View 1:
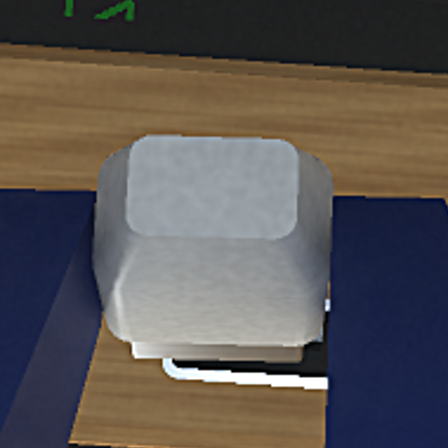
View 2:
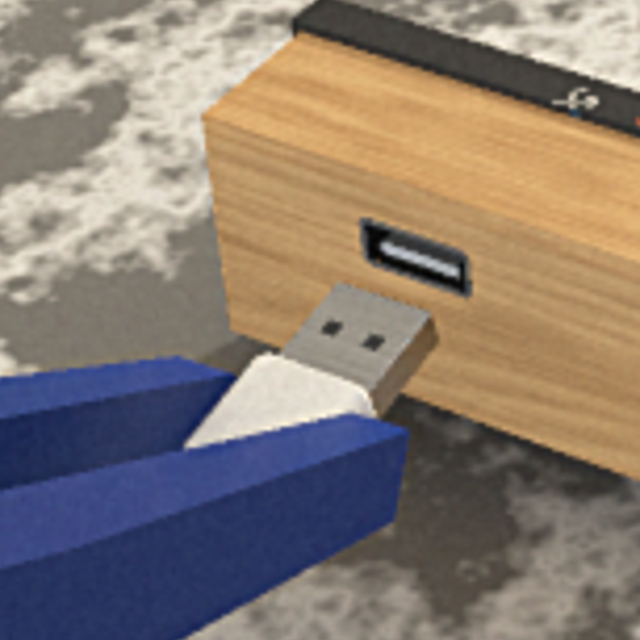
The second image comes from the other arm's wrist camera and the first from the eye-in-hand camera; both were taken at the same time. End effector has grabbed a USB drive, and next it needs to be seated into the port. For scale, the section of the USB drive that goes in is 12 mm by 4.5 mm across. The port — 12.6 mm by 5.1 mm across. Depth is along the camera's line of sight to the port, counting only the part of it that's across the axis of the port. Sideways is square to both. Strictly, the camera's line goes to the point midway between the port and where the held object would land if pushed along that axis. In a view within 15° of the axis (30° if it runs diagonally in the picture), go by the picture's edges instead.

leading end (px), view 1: (218, 329)
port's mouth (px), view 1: (258, 339)
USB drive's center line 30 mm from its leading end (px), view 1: (212, 189)
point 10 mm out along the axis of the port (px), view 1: (254, 328)
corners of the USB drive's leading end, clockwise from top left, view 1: (135, 296), (303, 301), (302, 363), (131, 358)
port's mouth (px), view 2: (415, 257)
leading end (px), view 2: (389, 310)
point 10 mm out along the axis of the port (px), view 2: (359, 312)
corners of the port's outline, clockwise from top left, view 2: (364, 221), (463, 255), (466, 293), (368, 259)
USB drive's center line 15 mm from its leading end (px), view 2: (304, 417)
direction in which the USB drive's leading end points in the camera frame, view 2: [0.46, -0.59, 0.66]
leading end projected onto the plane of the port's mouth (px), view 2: (435, 263)
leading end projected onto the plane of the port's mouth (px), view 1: (223, 338)
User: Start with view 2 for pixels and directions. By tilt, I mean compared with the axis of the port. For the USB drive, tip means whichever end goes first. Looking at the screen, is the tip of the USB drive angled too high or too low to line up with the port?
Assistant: Too high
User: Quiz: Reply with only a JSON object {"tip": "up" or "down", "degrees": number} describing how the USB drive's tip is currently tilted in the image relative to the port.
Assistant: {"tip": "up", "degrees": 6}
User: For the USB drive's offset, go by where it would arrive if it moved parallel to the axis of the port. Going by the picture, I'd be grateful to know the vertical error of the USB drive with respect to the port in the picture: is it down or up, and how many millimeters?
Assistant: Down, 2.0 mm
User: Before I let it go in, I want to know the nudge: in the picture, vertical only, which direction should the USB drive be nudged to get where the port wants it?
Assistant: Up
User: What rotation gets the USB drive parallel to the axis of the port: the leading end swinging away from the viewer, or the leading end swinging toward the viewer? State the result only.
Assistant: away
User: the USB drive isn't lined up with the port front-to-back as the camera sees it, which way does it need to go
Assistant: back, away from the camera
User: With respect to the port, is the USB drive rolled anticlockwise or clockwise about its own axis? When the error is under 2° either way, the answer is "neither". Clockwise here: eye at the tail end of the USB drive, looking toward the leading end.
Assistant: anticlockwise
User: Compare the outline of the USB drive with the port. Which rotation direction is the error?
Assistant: Counterclockwise
